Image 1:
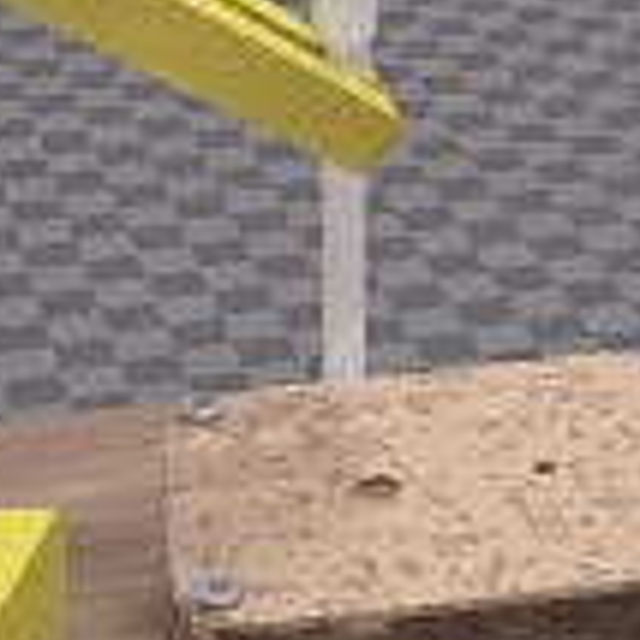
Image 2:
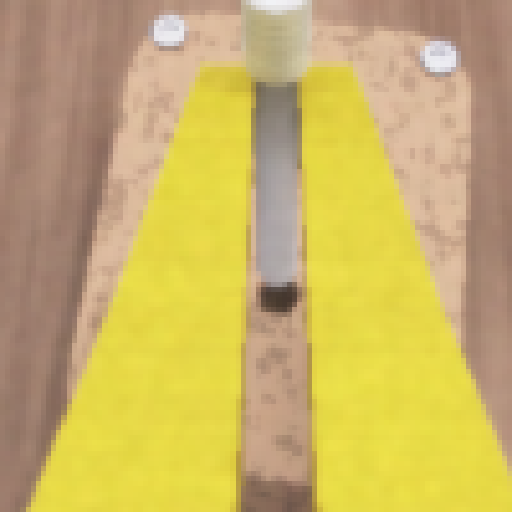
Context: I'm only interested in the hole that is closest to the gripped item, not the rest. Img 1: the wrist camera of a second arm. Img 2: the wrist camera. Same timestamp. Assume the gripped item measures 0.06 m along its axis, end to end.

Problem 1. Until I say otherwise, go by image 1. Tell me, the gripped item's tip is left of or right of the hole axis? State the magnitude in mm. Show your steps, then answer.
Leading end at (343, 387), hole at (374, 486)
Gap along the axis ≈ 14.8 mm
Pushed straight in, it lands at (351, 489)
Its miss has a component of 23.7 px left
Scale that way ≈ 8.12 px/mm
Offset = 23.7 / 8.12 = 2.9 mm
Answer: 2.9 mm left
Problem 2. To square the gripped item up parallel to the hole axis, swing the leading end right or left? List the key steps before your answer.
Leading end at (343, 387)
30 mm back along its center line: (343, 163)
If it were straight, that would be at (327, 165)
The difference has a component of 16.7 px right
At about 8.65 px/mm, that's 16.7 / 8.65 = 1.9 mm
Its top leans asin(1.9 / 30) = 4° that way, so its leading end points left
Answer: Right
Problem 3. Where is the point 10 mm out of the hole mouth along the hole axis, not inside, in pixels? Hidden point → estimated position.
(369, 417)
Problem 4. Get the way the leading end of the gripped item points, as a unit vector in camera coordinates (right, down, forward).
[-0.04, 0.90, 0.43]
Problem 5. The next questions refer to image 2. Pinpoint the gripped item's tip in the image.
(276, 267)
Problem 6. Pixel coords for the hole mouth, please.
(278, 294)
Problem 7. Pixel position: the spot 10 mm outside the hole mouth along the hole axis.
(278, 263)
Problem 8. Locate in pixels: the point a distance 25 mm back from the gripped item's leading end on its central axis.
(276, 164)
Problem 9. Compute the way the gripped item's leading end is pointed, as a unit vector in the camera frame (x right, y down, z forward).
[0.00, 0.67, 0.74]
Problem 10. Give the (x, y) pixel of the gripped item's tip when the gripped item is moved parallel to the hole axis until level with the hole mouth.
(276, 314)
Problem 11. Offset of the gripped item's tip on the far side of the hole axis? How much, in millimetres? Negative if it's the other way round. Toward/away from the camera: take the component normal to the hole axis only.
-2.9
